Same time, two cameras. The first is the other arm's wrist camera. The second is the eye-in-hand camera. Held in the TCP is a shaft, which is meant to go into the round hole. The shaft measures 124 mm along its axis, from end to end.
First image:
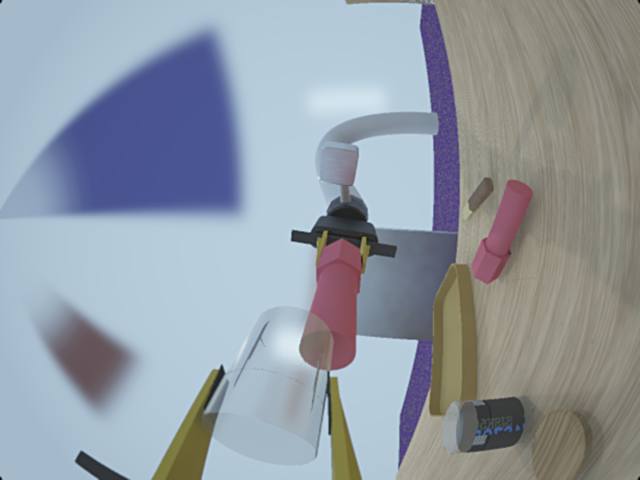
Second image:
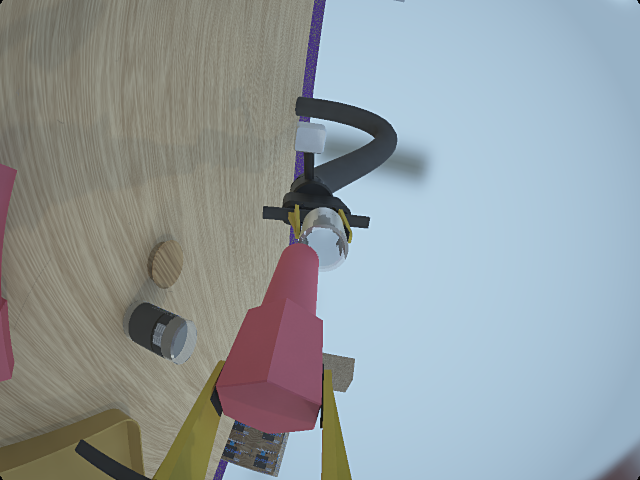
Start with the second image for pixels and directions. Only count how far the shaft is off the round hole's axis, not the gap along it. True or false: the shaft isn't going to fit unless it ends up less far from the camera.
True
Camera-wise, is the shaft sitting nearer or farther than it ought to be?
farther
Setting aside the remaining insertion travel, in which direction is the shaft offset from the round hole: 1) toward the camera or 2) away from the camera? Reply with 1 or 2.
2
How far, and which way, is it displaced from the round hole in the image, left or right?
16.4 mm left
